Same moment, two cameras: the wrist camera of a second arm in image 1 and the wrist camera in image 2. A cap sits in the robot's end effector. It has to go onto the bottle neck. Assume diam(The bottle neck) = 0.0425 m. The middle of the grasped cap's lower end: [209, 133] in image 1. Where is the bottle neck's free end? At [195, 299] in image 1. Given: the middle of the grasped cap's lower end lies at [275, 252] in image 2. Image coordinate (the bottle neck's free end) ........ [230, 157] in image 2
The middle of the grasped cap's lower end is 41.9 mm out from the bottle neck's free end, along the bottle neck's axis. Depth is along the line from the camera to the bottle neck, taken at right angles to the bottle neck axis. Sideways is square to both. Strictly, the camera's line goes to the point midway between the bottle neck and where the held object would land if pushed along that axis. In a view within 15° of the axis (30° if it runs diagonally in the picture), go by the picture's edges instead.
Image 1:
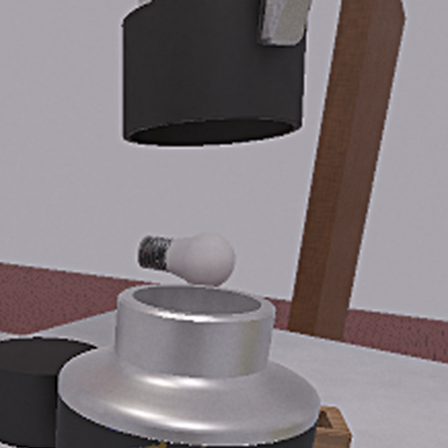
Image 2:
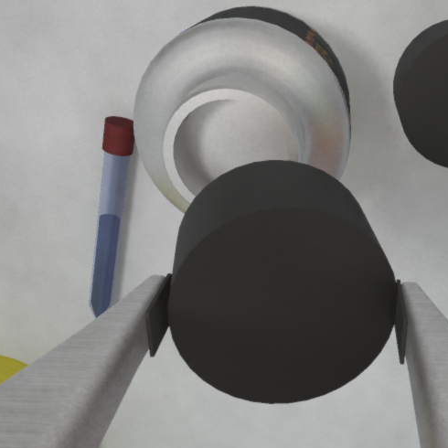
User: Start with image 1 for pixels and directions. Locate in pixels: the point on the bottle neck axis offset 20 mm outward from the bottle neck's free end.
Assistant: [204, 223]

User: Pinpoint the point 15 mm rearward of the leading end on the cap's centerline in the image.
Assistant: [211, 75]

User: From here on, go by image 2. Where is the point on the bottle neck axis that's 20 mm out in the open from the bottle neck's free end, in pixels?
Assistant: [219, 180]

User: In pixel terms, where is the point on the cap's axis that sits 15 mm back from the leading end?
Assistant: [280, 281]

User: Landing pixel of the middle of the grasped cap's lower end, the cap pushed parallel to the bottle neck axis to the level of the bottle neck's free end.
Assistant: [288, 192]

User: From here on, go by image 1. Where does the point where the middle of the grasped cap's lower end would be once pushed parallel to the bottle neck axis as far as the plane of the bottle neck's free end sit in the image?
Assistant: [192, 284]

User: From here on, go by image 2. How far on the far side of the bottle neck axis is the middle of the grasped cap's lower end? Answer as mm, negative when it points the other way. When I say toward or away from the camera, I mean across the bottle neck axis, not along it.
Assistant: 4.3

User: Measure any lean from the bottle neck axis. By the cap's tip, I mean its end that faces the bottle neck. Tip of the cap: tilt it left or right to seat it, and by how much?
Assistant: Right by 9°

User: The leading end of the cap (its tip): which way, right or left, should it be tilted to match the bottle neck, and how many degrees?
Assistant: Right, 9°
